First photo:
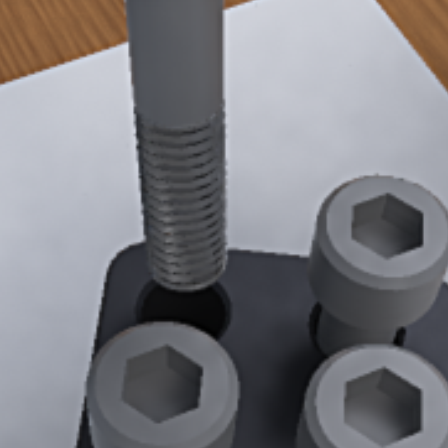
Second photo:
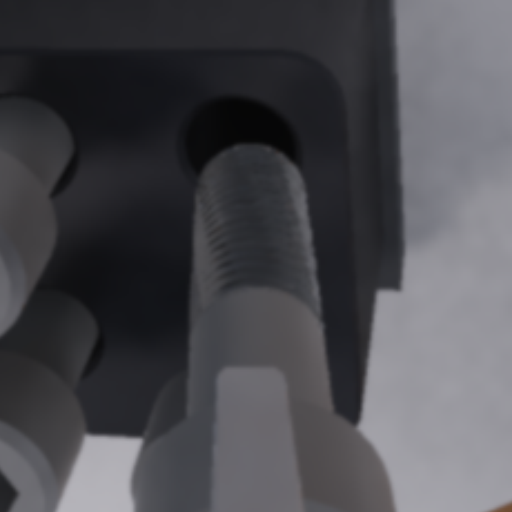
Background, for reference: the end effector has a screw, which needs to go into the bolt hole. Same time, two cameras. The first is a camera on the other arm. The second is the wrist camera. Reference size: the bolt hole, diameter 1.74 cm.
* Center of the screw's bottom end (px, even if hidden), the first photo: (187, 264)
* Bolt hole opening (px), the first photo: (183, 309)
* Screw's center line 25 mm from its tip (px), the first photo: (182, 166)
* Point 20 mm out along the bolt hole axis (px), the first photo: (185, 255)
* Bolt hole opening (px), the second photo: (238, 152)
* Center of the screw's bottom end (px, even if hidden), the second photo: (250, 192)
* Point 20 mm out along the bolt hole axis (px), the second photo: (214, 222)
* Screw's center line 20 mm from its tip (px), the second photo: (253, 261)
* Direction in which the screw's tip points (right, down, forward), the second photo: [0.00, -0.27, 0.96]
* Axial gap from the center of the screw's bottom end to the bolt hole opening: 12 mm
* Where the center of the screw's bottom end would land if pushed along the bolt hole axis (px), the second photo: (262, 153)
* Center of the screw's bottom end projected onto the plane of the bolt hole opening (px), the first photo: (186, 294)
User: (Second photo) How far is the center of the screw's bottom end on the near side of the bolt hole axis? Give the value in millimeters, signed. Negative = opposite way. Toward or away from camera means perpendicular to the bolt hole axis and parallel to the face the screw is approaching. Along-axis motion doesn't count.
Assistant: 1
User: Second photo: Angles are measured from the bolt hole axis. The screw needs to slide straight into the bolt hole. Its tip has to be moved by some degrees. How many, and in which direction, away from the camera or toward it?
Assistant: 8 degrees, toward the camera.
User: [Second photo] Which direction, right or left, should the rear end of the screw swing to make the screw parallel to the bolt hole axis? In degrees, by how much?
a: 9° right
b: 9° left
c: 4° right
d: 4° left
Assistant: b
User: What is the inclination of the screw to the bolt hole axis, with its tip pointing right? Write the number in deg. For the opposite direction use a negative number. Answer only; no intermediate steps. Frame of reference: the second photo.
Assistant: -9
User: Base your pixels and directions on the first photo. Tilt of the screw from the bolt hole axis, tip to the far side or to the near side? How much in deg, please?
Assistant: 11° to the near side
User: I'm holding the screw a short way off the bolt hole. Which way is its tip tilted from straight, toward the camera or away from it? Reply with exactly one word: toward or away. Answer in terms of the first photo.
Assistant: toward
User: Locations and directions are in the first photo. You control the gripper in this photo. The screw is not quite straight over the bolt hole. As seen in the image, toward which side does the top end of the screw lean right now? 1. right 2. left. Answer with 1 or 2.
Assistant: 2
